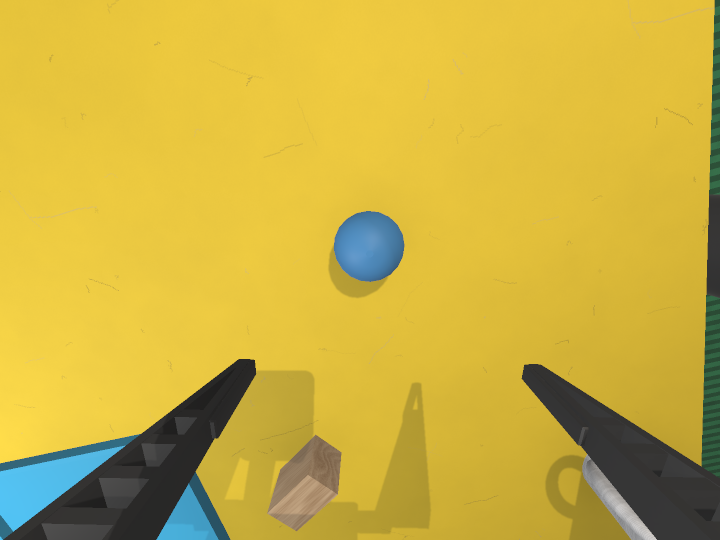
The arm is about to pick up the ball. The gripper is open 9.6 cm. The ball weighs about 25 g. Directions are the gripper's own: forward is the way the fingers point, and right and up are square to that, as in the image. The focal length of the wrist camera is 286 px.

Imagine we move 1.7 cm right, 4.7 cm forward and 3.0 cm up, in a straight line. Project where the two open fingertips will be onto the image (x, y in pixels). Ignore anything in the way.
(320, 257) and (515, 260)

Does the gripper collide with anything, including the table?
No.
